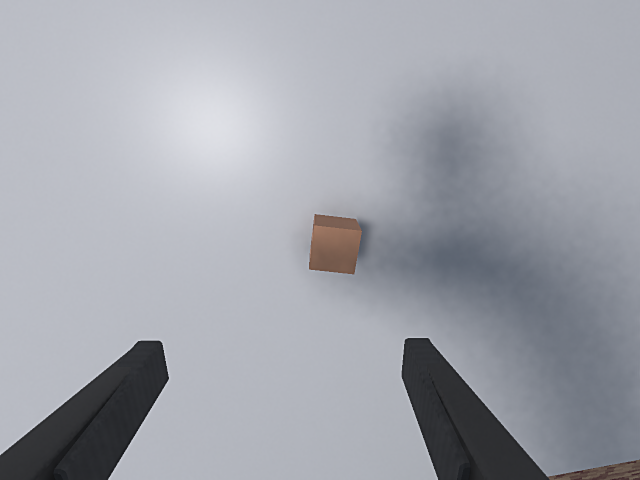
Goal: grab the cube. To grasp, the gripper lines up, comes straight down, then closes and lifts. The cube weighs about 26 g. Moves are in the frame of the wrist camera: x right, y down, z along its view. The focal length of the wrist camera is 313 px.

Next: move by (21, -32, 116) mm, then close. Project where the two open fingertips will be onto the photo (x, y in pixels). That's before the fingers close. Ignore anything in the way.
(282, 246) and (388, 246)

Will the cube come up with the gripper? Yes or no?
Yes

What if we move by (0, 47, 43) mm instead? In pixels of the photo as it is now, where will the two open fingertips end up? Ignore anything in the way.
(214, 430) and (377, 427)

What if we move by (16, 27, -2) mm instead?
(216, 454) and (457, 451)
